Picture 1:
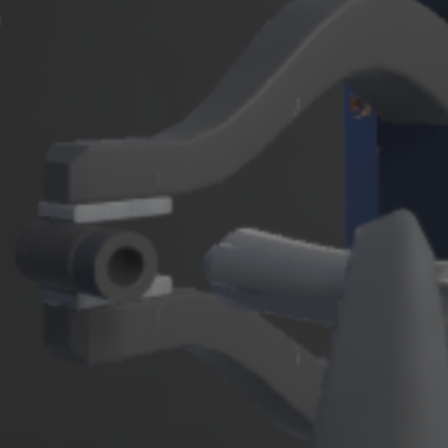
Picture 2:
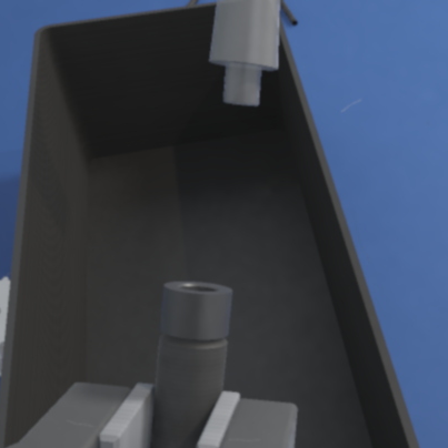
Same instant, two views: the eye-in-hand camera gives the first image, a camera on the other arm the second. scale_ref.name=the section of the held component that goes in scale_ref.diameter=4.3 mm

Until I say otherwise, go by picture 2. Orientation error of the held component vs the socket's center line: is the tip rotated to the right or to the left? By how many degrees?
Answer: Right, 1°
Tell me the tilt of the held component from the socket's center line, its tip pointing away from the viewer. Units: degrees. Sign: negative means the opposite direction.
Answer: 1
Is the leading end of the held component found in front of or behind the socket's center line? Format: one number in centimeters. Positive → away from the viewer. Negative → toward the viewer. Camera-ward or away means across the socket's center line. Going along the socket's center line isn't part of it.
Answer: 0.1
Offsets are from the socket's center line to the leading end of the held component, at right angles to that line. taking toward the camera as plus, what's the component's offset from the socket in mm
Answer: -1 mm
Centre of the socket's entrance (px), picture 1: (126, 267)
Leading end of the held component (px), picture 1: (218, 264)
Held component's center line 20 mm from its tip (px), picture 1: (334, 287)
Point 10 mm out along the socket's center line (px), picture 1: (168, 275)
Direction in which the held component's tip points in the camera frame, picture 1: [-0.66, 0.02, 0.75]
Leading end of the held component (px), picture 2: (240, 103)
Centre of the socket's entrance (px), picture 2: (198, 287)
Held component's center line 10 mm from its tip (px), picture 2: (247, 21)
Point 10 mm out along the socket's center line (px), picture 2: (205, 209)
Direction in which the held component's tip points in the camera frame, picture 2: [-0.10, 0.98, 0.15]
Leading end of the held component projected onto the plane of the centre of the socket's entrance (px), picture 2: (223, 288)
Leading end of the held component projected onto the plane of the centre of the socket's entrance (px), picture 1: (113, 245)
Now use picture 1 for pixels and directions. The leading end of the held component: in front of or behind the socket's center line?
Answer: In front
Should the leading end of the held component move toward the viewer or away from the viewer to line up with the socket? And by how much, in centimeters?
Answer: Away, 0.2 cm
